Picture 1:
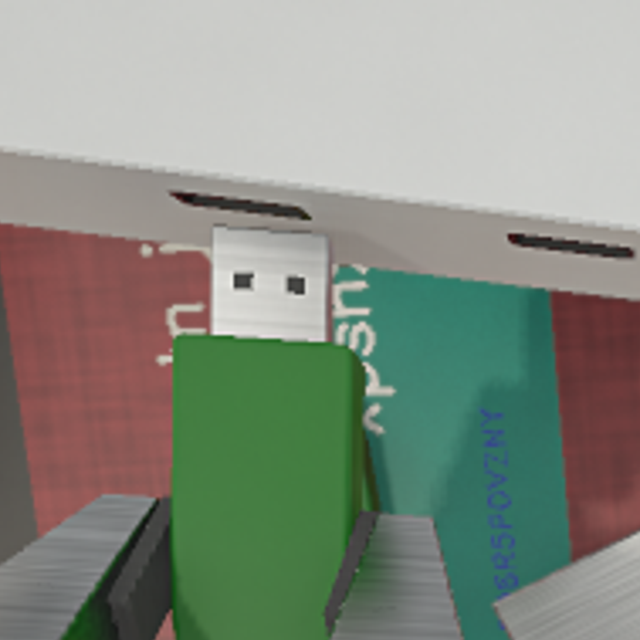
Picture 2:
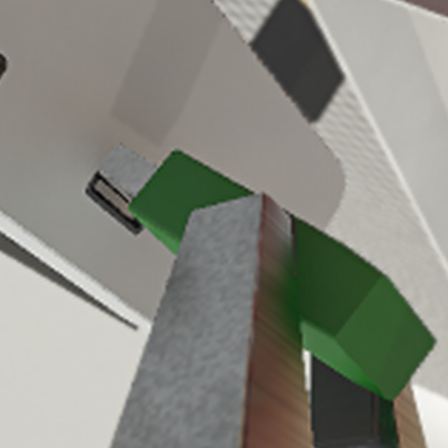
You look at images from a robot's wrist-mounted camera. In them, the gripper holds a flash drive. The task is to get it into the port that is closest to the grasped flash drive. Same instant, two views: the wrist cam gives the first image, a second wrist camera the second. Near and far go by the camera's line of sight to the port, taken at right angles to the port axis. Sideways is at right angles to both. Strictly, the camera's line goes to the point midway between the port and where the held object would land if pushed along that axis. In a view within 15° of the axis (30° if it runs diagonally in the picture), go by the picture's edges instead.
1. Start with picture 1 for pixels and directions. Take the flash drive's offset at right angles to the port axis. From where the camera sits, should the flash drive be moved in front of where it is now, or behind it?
in front
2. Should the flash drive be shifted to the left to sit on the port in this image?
Yes
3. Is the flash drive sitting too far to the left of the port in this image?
No
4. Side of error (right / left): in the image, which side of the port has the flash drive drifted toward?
Right
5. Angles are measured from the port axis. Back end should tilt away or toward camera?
away
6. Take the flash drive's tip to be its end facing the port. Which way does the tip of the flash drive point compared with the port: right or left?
Left
